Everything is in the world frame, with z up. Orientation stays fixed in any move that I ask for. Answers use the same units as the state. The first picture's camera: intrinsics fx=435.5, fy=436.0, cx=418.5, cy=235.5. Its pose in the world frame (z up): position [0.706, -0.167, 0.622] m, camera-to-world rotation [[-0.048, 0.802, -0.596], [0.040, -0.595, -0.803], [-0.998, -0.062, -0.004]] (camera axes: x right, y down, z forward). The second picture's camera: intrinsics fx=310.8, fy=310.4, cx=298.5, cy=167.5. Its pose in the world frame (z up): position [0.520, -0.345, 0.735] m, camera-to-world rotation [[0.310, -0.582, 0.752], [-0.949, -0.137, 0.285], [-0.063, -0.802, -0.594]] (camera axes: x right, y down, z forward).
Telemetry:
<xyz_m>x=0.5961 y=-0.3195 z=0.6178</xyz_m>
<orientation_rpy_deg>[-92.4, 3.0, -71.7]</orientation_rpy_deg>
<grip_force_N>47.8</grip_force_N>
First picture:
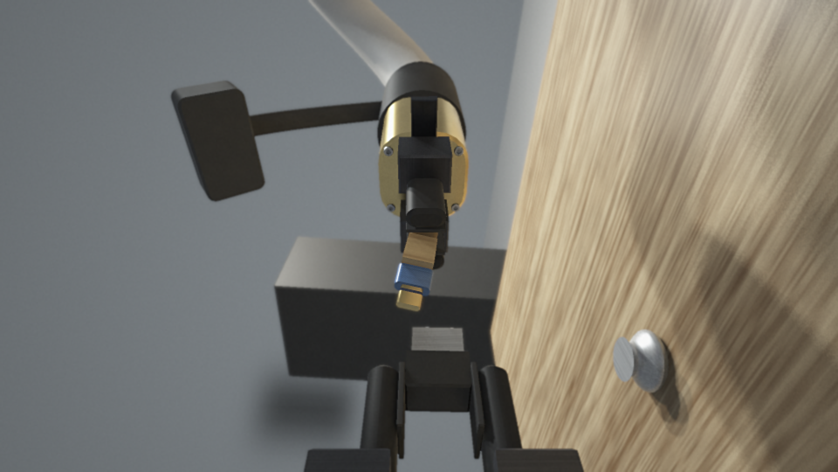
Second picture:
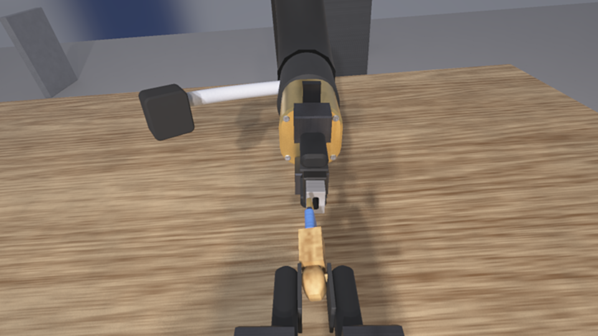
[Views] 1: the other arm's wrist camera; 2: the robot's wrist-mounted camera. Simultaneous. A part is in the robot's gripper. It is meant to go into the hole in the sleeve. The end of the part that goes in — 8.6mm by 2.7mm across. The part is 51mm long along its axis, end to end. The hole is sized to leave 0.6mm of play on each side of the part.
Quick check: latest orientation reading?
[-92.4, 3.0, -71.7]
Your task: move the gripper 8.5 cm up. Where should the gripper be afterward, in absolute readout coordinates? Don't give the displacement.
x=0.5961 y=-0.3195 z=0.7028
